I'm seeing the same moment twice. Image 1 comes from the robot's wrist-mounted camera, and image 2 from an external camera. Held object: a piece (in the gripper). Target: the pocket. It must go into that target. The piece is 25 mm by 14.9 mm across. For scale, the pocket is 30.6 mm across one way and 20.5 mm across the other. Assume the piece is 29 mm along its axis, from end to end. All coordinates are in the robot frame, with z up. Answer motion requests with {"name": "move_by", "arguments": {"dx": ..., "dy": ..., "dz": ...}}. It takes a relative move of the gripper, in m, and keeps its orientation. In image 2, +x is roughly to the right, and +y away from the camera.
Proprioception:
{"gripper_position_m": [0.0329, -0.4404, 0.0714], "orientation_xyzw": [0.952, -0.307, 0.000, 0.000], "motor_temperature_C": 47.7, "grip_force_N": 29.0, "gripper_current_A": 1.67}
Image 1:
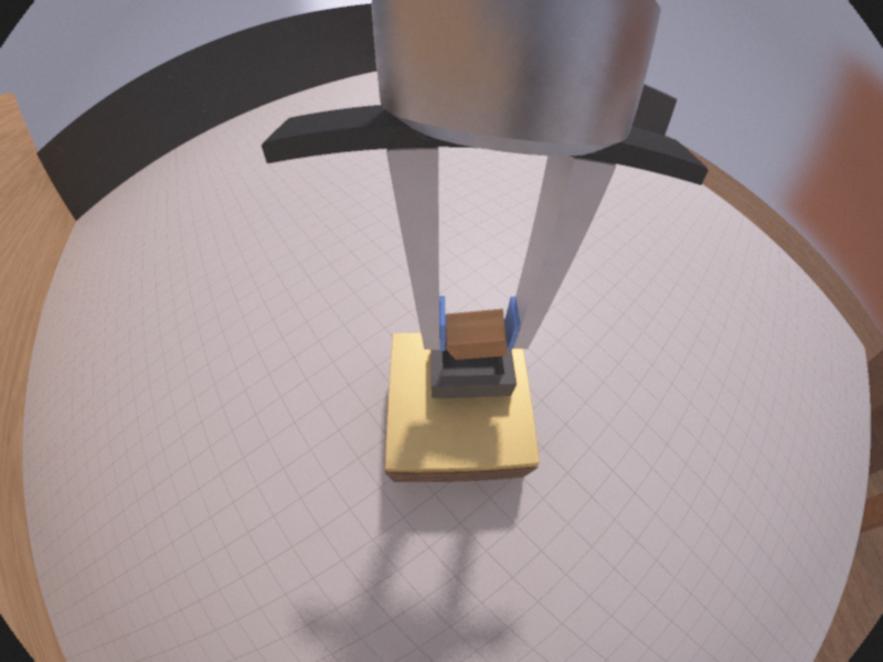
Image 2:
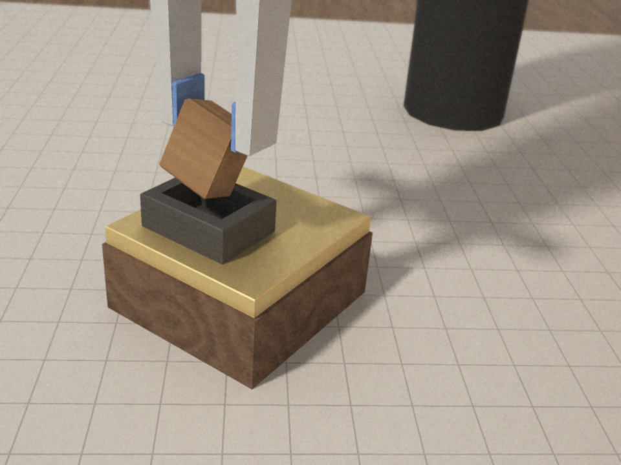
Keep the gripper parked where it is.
{"name": "move_by", "arguments": {"dx": 0.0000, "dy": 0.0000, "dz": 0.0000}}
